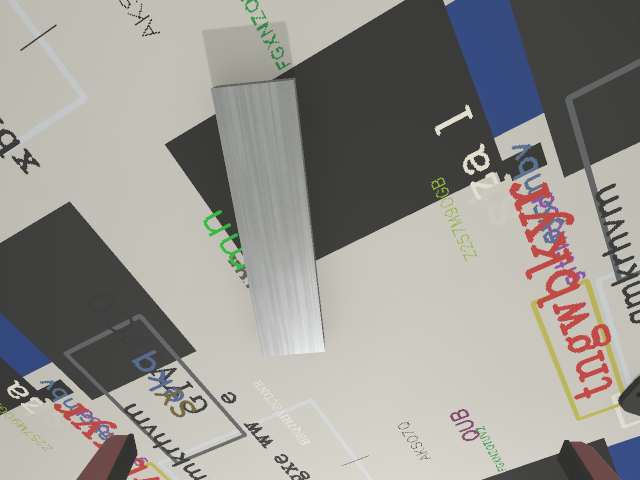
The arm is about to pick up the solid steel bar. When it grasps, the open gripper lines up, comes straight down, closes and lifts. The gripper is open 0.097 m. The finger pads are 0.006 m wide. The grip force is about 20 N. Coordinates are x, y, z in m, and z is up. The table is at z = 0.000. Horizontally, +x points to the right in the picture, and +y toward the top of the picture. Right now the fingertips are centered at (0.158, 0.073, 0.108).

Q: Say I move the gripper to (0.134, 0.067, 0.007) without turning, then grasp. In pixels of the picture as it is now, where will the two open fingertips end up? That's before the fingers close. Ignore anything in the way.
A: (173, 261) and (388, 266)

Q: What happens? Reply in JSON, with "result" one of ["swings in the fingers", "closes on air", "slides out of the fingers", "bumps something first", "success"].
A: {"result": "success"}

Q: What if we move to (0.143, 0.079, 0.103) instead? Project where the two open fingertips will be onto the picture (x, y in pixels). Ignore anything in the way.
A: (74, 408) and (488, 414)

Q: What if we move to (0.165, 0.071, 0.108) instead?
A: (168, 448) and (588, 454)

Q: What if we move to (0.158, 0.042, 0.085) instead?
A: (184, 449) and (496, 453)

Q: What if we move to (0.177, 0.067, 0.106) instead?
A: (222, 453) and (626, 459)

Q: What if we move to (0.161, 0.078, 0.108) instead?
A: (143, 428) and (576, 434)

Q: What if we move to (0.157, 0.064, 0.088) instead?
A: (165, 403) and (510, 409)

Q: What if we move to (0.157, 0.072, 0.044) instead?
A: (202, 295) and (465, 301)
